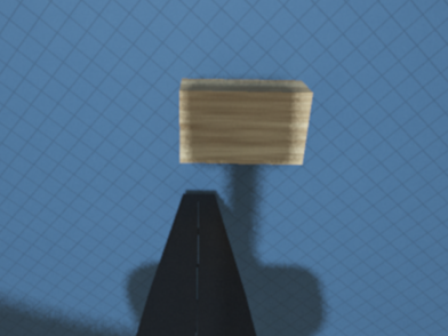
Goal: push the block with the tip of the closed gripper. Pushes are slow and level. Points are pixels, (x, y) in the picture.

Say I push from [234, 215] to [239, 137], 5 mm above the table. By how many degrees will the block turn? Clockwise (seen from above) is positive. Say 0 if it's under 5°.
0
